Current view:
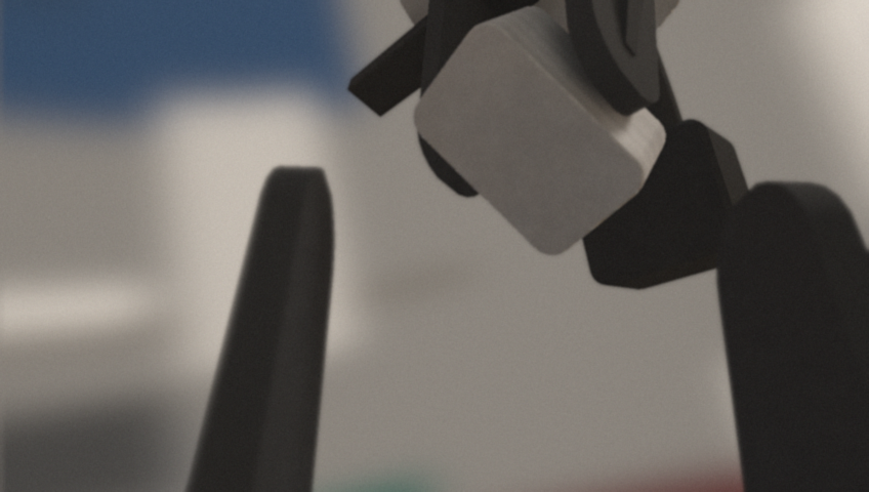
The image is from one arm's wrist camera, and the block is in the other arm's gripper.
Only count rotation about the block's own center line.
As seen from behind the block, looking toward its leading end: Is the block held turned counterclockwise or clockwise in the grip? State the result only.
clockwise
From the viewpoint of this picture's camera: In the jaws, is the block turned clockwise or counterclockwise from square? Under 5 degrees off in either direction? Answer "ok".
counterclockwise
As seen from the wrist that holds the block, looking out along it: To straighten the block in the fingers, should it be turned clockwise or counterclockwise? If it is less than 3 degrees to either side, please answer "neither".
counterclockwise
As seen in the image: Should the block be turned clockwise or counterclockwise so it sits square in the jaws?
clockwise
